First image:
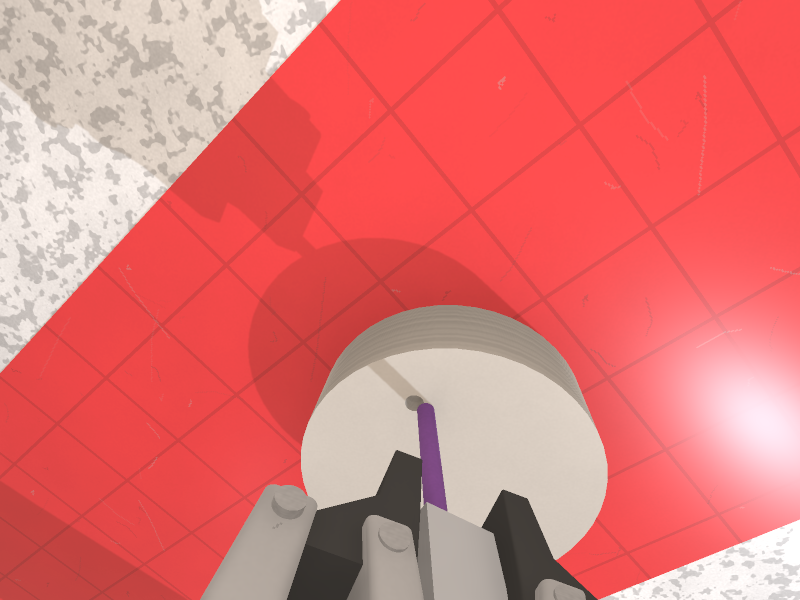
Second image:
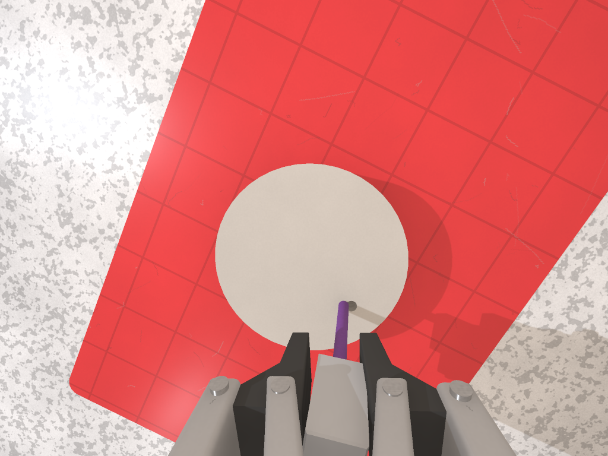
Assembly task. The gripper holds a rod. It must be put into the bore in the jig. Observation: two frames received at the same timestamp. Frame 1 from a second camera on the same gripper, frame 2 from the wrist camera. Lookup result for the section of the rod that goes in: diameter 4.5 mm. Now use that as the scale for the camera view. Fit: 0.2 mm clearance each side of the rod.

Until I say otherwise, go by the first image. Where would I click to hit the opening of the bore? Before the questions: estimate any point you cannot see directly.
(414, 403)

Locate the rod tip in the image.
(425, 410)

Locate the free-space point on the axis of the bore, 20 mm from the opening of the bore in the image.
(407, 457)

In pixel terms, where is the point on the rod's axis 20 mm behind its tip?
(430, 462)

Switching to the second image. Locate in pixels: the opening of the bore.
(351, 306)

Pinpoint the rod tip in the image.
(343, 305)

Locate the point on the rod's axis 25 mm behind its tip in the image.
(340, 342)

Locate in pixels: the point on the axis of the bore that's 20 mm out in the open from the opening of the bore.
(355, 330)

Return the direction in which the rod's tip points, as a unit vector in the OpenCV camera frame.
[0.16, -0.27, 0.95]

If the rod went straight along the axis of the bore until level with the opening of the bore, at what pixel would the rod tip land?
(343, 304)

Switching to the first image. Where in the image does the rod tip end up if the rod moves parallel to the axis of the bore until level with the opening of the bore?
(425, 409)

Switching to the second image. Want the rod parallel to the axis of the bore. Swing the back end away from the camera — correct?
No

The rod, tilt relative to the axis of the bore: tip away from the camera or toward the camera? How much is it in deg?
5 degrees toward

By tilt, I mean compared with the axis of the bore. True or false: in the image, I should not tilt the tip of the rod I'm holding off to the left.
False

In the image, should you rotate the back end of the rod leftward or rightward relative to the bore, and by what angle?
Rightward, 6°

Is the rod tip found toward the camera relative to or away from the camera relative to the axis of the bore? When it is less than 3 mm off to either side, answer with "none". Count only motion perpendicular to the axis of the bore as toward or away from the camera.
none

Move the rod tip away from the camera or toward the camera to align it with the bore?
Away

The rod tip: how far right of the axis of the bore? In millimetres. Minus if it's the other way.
-3.3

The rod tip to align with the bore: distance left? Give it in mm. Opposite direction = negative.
-3.3
